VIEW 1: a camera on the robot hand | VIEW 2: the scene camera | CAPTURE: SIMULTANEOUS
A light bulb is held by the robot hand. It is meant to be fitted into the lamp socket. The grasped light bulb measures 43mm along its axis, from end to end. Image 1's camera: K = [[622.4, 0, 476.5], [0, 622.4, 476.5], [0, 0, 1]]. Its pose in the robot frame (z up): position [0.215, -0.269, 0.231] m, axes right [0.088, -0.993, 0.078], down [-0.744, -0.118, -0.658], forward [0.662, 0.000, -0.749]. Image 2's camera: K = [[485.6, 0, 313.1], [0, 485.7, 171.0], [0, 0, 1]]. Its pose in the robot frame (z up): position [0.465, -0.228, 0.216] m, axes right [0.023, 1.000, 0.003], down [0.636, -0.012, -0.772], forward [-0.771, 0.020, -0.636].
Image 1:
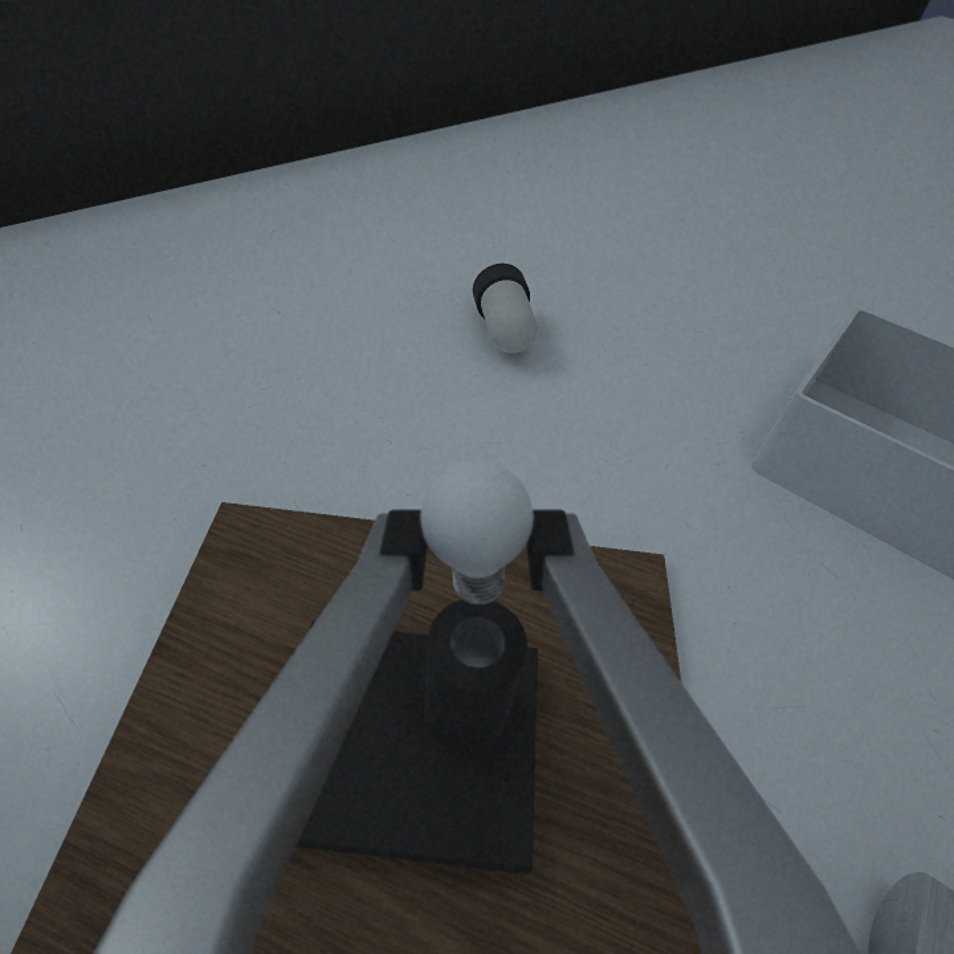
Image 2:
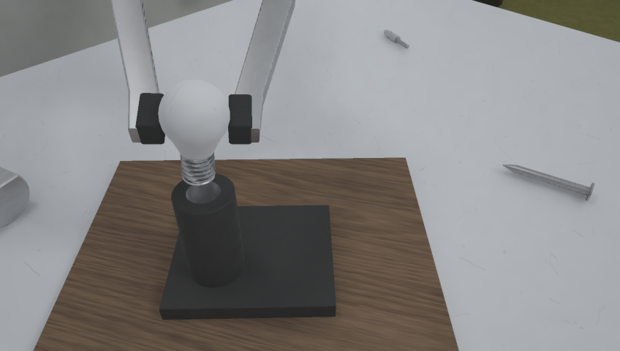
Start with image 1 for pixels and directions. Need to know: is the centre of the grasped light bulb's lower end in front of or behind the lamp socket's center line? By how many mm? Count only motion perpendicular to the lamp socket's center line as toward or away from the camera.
Behind, 8.6 mm
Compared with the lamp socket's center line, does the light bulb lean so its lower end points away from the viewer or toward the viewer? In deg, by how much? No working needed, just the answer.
Away, 1.2 degrees
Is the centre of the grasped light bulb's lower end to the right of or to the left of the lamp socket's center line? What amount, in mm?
Left, 2.3 mm
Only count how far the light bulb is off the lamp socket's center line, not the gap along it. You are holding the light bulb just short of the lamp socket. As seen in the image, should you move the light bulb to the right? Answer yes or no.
Yes
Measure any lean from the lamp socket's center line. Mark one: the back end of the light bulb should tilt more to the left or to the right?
right
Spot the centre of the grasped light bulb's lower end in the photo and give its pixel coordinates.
(478, 583)
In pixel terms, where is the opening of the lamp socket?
(477, 641)
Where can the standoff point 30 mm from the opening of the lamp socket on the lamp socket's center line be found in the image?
(487, 586)
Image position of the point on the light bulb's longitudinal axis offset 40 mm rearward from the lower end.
(476, 490)
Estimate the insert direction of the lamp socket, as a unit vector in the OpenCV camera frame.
[-0.08, 0.66, 0.75]
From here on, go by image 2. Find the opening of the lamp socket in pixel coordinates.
(203, 192)
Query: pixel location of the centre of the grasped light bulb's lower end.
(198, 176)
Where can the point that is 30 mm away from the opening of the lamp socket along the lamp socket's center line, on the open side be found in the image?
(193, 138)
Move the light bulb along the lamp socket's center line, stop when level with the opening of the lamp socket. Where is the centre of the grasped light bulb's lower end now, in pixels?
(204, 205)
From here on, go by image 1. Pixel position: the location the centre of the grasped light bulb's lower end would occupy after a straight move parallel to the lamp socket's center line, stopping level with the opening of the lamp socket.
(474, 613)
